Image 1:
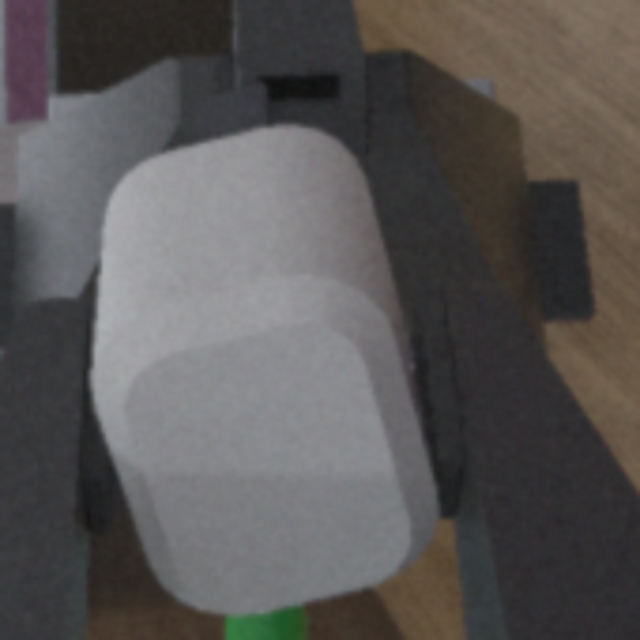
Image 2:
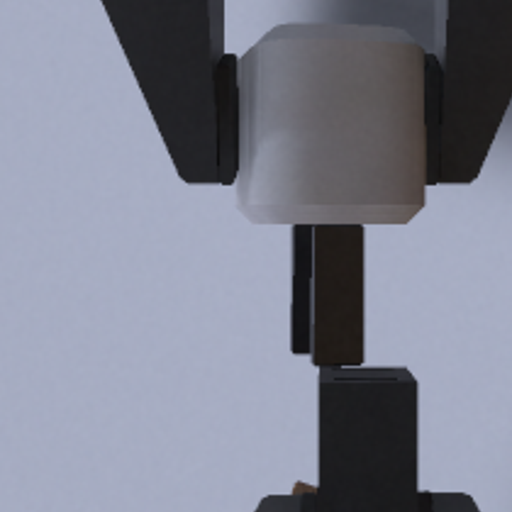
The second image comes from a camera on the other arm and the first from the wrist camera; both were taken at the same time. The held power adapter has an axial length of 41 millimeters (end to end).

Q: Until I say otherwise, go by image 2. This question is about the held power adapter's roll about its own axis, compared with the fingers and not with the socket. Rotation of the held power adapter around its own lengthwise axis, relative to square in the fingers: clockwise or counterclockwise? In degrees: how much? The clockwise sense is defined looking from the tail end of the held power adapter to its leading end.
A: 14° counterclockwise
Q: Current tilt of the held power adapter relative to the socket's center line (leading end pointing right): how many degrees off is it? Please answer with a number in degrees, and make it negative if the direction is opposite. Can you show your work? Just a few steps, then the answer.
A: Leading end at (325, 359)
30 mm back along its center line: (326, 125)
If it were straight, that would be at (326, 126)
The difference has a component of 0.3 px right
At about 7.7 px/mm, that's 0.3 / 7.7 = 0.0 mm
Its tail end leans asin(0.0 / 30) = 0° that way
Answer: 0
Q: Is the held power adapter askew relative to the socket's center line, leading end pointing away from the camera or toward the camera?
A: away
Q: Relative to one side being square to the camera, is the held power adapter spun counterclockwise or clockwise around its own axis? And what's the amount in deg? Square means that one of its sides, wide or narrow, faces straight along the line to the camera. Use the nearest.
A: 13° counterclockwise
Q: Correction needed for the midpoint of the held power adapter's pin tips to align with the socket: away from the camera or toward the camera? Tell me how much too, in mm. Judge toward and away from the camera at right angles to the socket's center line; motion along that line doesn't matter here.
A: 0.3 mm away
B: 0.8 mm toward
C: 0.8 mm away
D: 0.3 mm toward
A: B
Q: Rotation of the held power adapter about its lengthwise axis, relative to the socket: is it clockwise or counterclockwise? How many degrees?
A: 13° counterclockwise
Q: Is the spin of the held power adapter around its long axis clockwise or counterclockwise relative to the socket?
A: counterclockwise
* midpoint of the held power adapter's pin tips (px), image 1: (249, 154)
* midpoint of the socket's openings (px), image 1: (302, 151)
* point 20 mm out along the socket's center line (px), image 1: (318, 273)
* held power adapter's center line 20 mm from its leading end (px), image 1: (258, 286)
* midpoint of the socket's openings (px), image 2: (365, 373)
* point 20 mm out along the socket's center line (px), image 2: (365, 216)
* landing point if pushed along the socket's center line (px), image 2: (325, 373)
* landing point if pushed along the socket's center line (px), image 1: (249, 145)
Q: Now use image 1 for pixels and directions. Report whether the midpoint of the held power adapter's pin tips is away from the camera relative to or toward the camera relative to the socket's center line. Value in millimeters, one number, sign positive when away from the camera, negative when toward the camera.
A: -1.2
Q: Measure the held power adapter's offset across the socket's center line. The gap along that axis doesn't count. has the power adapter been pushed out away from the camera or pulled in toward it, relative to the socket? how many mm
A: pulled in toward the camera, 1.2 mm
